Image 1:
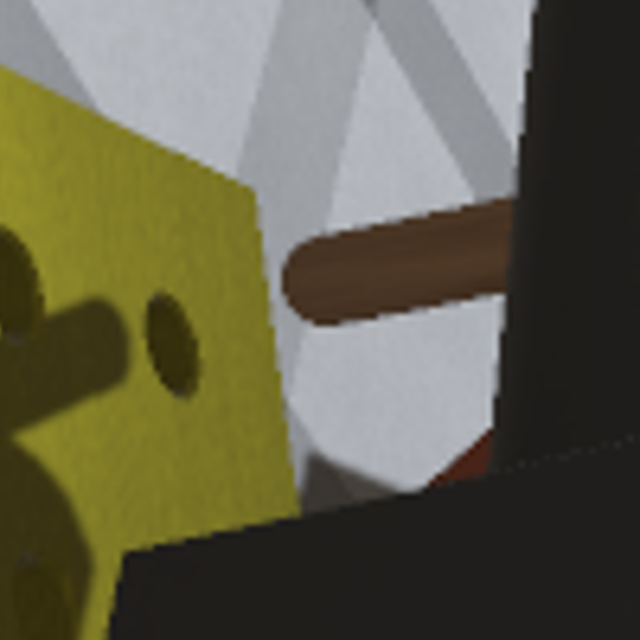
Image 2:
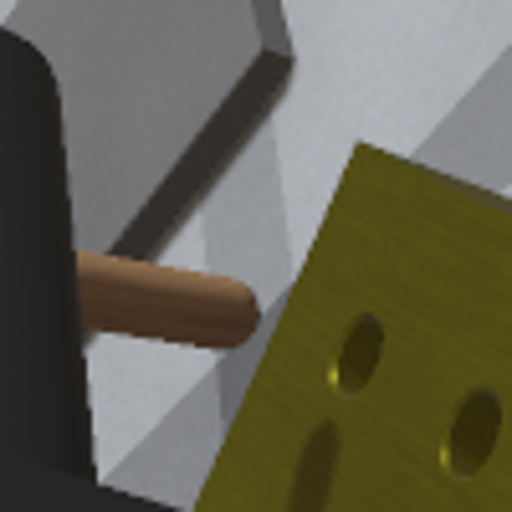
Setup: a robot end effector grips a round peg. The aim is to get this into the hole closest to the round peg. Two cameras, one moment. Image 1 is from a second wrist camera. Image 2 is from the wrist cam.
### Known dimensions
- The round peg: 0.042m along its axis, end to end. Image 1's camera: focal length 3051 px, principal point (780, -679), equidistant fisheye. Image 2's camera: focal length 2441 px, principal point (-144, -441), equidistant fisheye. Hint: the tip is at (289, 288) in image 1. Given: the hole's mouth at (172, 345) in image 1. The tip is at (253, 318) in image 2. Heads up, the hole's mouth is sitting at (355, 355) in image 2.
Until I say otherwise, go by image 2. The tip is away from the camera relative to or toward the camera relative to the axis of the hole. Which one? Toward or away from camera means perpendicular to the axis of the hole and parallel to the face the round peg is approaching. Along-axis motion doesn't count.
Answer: Away

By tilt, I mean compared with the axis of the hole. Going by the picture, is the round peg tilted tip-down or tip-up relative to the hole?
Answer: tip-up
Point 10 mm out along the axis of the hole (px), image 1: (368, 298)
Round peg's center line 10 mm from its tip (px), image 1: (479, 250)
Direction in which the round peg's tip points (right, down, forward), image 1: [-0.89, 0.31, 0.33]
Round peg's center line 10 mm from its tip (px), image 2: (97, 292)
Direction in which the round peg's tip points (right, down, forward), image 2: [0.91, 0.28, 0.31]
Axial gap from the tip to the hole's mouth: 6.3 mm
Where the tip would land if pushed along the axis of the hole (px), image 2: (345, 350)
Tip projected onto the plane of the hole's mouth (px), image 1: (168, 317)
